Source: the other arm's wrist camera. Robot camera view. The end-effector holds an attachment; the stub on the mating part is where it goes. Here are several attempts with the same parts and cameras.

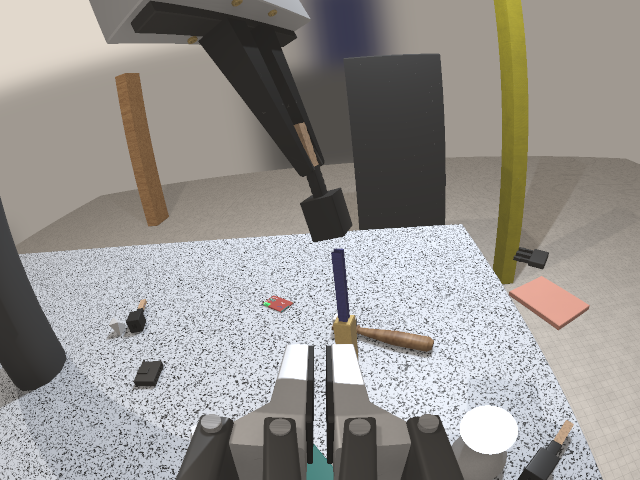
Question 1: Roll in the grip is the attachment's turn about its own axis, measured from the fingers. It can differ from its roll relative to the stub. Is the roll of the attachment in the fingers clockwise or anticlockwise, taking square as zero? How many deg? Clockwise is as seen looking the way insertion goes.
0°
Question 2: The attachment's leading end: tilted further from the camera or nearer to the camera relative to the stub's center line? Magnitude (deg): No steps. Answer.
Nearer, 8°
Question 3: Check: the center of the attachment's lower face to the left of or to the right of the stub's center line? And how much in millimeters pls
Left, 1 mm
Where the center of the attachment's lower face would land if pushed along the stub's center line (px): [335, 250]
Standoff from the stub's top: 9 mm

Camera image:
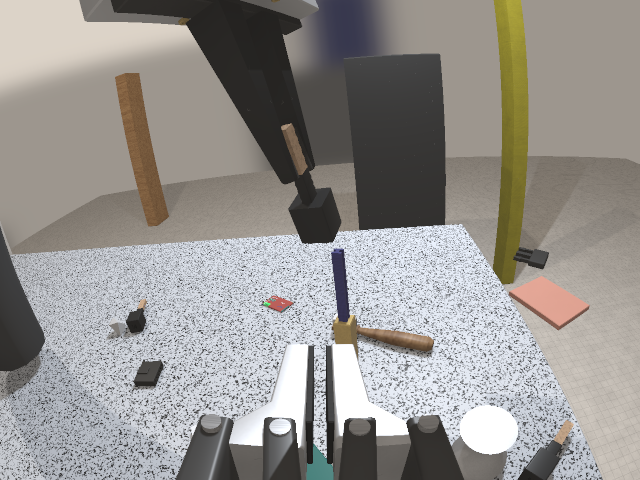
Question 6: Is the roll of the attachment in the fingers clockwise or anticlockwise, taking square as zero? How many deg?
Clockwise, 1°
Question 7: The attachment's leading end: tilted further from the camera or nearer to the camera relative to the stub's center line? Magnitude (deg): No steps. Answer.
Further, 12°
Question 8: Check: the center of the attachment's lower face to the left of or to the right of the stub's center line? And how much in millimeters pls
Left, 7 mm
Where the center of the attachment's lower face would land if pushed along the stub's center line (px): [324, 251]
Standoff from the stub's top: 11 mm

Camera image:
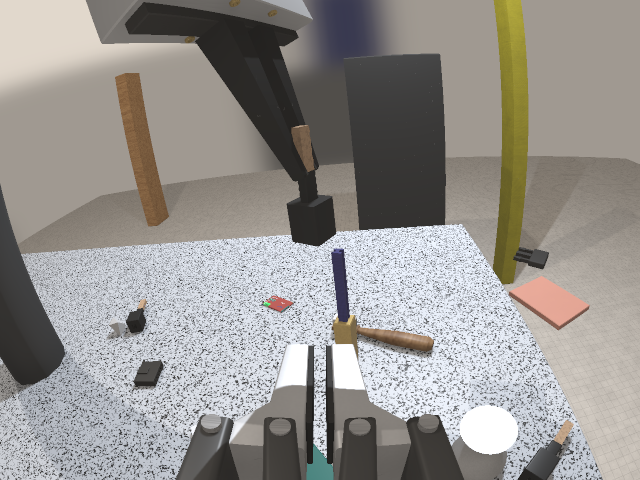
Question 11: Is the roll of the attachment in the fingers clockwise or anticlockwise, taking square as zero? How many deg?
Clockwise, 14°
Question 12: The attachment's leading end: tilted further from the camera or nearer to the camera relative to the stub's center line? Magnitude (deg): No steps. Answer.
0°
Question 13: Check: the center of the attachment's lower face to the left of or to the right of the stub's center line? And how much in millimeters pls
Left, 11 mm
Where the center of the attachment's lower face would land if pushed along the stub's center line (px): [316, 249]
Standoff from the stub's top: 7 mm

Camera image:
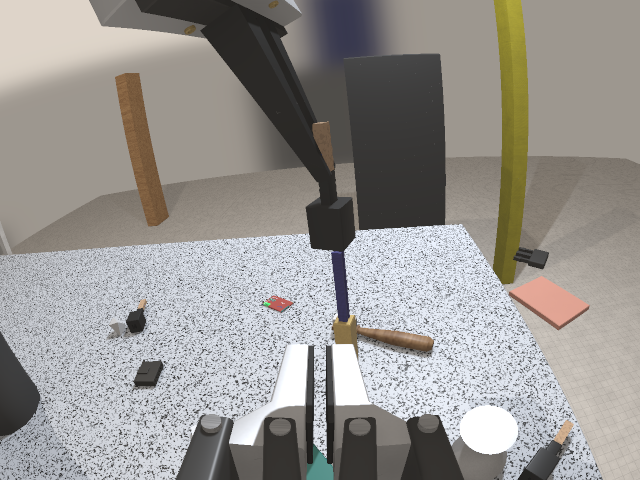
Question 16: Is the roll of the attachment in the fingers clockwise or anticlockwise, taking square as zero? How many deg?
Clockwise, 15°
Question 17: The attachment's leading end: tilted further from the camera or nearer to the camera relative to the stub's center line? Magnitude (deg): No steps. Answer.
Nearer, 1°
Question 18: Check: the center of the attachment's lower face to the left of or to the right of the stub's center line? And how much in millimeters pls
Left, 1 mm
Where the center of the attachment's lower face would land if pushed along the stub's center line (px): [335, 258]
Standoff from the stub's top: 8 mm

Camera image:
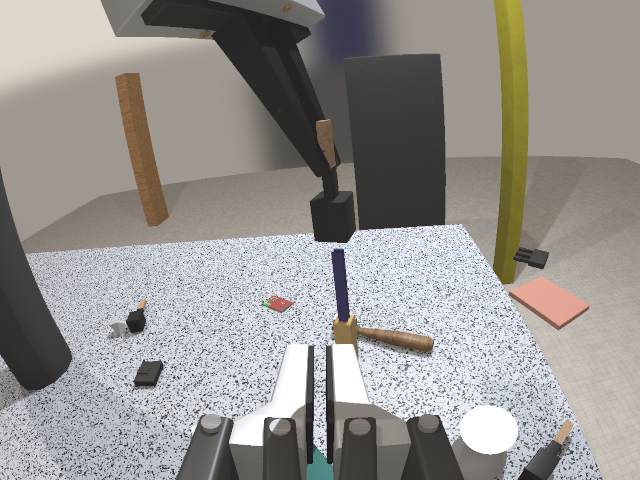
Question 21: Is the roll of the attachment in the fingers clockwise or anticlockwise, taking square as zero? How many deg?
0°
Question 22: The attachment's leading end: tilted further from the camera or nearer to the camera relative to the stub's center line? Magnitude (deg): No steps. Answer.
0°
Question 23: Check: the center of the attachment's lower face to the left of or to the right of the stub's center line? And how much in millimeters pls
0 mm
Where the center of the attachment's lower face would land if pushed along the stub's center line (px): [337, 250]
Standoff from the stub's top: 8 mm

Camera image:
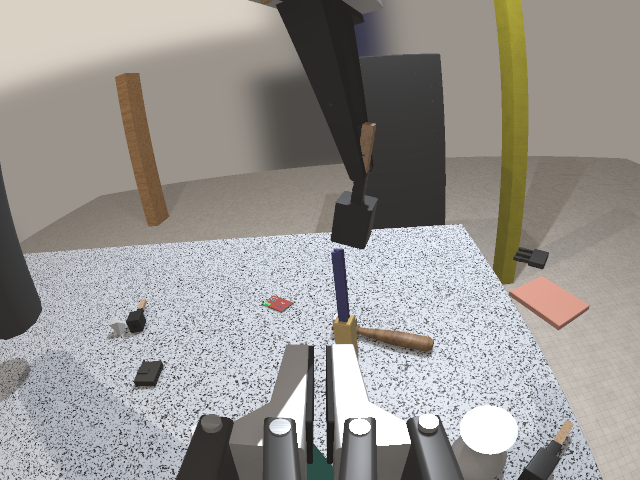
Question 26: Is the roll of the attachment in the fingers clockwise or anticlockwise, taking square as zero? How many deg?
Anticlockwise, 2°
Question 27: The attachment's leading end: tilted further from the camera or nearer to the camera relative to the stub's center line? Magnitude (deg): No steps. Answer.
Further, 5°
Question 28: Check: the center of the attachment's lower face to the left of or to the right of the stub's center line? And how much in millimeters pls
Right, 7 mm
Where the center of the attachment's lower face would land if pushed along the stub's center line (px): [352, 251]
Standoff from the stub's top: 7 mm

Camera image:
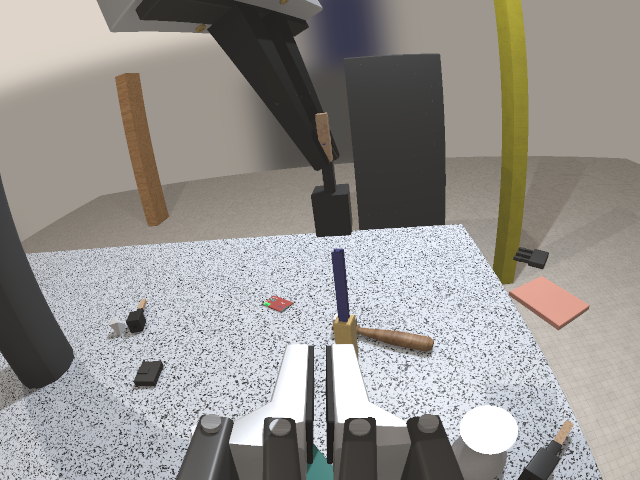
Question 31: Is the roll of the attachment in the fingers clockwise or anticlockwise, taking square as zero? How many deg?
Anticlockwise, 14°
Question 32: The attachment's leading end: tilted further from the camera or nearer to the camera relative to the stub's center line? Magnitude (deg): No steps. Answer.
Further, 1°
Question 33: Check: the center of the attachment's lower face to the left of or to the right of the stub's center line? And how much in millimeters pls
0 mm
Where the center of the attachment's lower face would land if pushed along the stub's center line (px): [337, 250]
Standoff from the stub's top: 12 mm

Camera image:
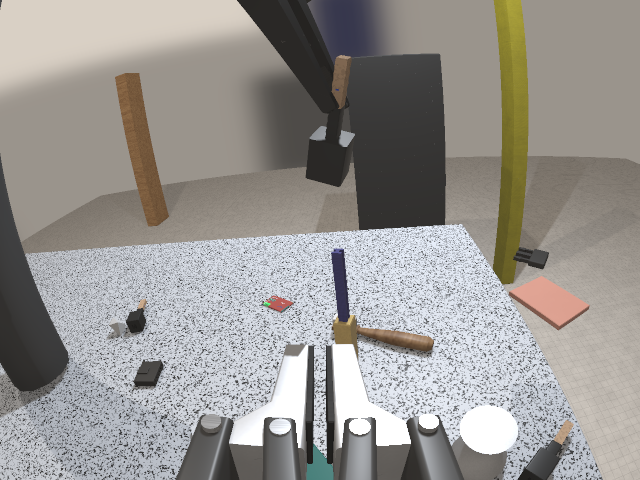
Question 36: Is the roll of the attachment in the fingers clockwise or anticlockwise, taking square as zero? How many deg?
Anticlockwise, 5°
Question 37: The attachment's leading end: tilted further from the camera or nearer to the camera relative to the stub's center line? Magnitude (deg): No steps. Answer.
Further, 17°
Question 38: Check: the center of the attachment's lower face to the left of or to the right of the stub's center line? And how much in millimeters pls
Left, 1 mm
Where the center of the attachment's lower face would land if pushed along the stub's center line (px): [335, 248]
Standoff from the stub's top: 39 mm
